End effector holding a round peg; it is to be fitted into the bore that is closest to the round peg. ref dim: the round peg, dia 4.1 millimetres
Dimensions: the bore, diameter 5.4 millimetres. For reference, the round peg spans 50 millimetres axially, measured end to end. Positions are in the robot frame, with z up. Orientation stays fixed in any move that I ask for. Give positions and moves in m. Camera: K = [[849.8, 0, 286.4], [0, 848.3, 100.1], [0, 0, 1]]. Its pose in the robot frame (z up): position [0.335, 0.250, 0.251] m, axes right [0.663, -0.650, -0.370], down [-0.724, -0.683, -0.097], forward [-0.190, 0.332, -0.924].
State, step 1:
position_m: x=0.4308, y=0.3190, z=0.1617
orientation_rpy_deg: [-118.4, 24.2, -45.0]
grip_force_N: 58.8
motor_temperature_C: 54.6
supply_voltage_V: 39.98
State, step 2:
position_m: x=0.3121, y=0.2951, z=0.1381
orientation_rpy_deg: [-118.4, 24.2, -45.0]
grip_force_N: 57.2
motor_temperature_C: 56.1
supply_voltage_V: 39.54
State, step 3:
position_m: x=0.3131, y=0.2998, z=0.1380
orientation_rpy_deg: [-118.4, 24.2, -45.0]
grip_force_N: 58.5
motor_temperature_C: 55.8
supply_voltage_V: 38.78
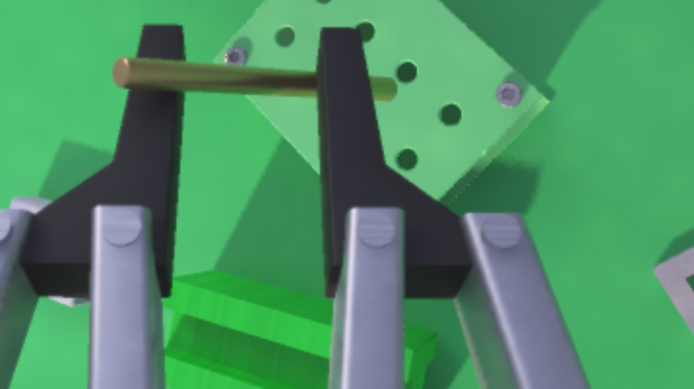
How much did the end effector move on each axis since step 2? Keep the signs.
x=0.0010, y=0.0047, z=-0.0001
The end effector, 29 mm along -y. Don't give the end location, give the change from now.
x=0.0000, y=-0.0290, z=0.0000
